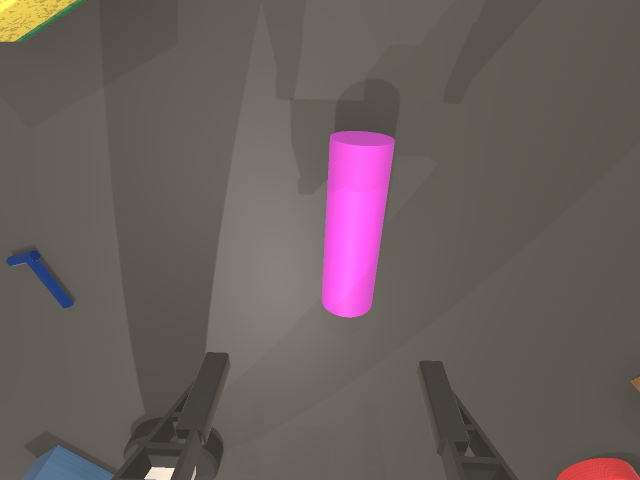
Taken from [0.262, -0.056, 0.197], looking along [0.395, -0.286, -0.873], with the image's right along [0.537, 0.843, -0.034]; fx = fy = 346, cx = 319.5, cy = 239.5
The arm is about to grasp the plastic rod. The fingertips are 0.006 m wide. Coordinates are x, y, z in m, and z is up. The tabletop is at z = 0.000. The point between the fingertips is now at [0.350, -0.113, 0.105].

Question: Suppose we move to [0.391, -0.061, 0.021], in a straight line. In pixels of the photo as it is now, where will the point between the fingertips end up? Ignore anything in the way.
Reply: [439, 261]

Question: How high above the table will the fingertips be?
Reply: 0.021 m

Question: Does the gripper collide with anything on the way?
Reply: Yes.
